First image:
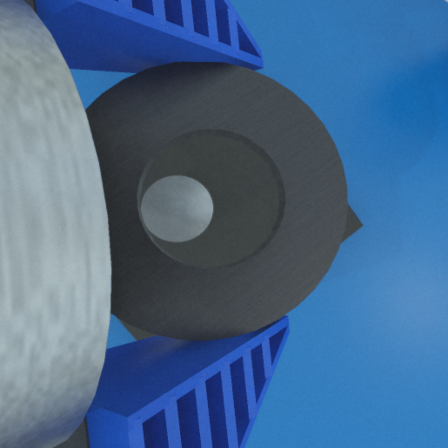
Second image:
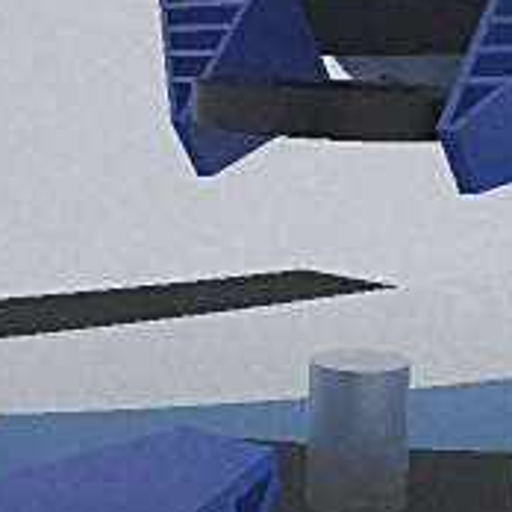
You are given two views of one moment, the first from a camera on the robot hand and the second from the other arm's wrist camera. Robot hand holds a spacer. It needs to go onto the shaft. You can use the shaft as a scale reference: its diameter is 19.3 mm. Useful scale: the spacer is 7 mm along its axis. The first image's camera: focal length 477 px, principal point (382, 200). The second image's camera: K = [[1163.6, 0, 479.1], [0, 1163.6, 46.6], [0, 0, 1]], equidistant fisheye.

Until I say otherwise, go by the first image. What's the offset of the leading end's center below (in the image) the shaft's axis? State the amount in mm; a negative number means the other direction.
-1.8

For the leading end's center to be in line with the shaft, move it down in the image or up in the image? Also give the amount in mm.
Down, 1.8 mm

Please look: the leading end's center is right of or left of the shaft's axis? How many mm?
Right, 9.3 mm

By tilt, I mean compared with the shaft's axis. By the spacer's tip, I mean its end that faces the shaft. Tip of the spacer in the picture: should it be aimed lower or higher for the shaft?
higher

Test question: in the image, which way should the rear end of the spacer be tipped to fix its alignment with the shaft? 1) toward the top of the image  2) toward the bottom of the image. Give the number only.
2

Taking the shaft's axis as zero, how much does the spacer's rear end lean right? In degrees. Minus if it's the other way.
+2

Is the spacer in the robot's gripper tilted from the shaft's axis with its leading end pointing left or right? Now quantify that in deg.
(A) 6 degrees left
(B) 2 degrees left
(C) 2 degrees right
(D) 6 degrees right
B

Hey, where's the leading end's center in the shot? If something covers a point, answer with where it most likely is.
(213, 200)

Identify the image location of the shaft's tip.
(177, 208)

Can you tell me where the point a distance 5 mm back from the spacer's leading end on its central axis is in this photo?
(214, 199)

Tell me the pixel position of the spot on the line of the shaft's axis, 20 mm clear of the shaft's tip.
(173, 208)

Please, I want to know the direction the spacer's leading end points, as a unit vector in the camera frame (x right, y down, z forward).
[-0.38, 0.05, 0.92]

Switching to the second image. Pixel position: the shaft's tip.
(359, 359)

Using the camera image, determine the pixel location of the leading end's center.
(342, 125)

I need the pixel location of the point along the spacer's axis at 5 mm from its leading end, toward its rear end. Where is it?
(343, 98)

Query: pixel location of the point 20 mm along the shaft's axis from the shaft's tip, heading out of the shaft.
(363, 256)

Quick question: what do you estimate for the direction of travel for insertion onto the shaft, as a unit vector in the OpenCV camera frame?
[-0.04, 1.00, -0.04]

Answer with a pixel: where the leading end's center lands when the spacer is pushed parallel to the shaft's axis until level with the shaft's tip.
(334, 369)

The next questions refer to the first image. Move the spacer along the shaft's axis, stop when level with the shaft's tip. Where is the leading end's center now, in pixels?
(211, 202)

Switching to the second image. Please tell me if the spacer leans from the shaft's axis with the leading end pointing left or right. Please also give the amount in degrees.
0 degrees
